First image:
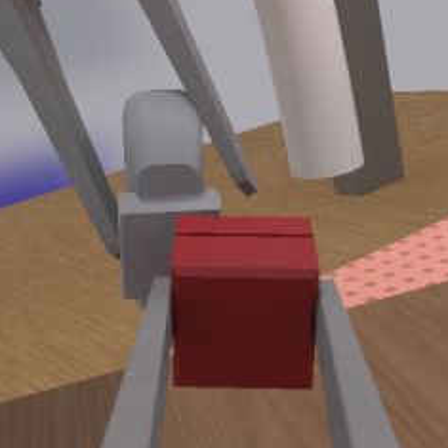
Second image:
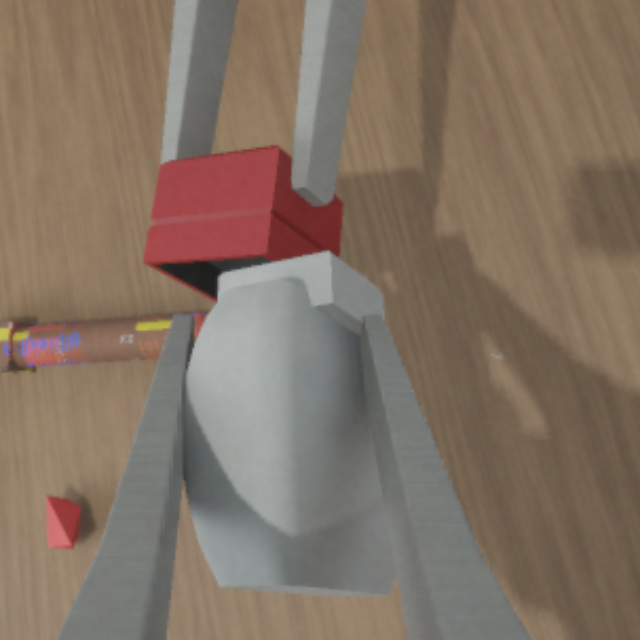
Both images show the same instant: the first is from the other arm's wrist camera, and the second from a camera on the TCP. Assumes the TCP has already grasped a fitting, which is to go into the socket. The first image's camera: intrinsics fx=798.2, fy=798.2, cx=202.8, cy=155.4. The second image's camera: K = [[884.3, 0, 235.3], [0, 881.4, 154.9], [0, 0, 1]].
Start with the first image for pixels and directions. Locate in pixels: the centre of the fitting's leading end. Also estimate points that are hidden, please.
x=171, y=255
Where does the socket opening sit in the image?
x=242, y=273
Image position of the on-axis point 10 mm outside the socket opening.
x=242, y=252
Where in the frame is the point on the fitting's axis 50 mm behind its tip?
x=161, y=171
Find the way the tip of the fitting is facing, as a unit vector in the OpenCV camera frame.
[0.10, 0.38, -0.92]
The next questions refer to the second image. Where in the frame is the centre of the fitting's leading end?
x=302, y=280
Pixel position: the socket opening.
x=240, y=281
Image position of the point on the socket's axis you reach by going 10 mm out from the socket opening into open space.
x=234, y=328
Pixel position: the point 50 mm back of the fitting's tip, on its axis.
x=309, y=558
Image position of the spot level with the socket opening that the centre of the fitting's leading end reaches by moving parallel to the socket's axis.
x=302, y=272
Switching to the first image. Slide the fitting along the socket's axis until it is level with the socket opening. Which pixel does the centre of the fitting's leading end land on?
x=170, y=259
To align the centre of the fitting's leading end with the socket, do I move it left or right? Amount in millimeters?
right, 16.9 mm
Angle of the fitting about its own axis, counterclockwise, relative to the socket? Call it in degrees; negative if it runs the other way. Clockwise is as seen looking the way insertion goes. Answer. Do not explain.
-0.4
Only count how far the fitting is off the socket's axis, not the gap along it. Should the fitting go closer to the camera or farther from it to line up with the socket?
Farther
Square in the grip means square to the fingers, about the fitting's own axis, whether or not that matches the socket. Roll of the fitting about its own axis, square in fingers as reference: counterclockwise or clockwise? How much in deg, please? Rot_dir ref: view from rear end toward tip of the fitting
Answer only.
counterclockwise, 30.0°
